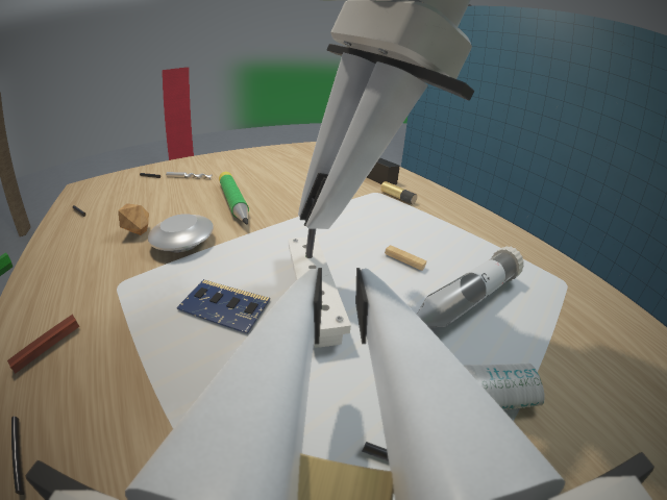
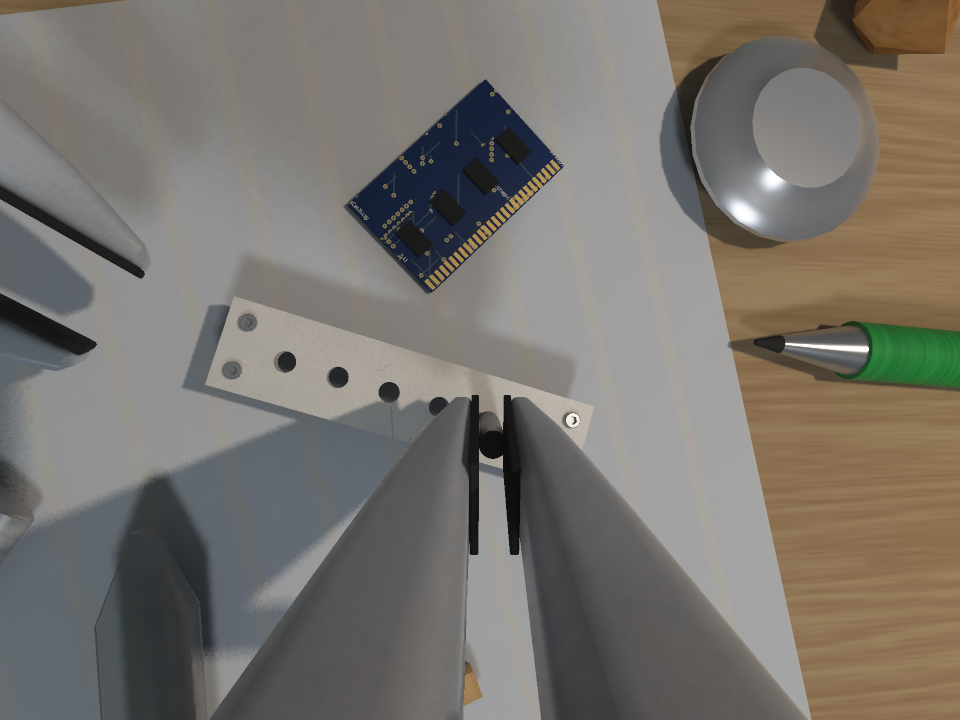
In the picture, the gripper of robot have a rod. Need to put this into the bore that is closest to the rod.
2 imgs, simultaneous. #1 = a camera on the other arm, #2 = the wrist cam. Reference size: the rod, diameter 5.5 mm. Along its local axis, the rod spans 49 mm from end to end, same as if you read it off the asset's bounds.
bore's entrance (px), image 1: [309, 256]
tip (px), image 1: [309, 254]
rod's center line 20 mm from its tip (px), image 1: [311, 232]
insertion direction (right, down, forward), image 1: [-0.06, 0.84, 0.53]
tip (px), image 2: [489, 422]
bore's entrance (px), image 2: [488, 421]
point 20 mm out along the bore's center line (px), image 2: [502, 428]
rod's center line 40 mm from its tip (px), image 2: [492, 439]
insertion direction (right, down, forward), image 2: [-0.17, 0.01, 0.99]
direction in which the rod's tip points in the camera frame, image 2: [0.00, 0.01, 1.00]
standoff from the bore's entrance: 2 mm
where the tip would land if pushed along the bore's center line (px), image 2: [487, 421]
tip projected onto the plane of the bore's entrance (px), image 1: [309, 256]
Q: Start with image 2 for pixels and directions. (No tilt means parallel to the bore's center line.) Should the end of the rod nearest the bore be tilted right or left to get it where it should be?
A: left
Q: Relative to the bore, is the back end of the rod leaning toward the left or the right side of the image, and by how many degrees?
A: Toward the left side, 10 degrees
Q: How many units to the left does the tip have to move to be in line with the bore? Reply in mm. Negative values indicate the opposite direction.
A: 0
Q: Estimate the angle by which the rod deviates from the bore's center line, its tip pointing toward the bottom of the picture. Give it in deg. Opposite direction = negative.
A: 0
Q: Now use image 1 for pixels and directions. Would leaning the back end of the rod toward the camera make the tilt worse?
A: Yes
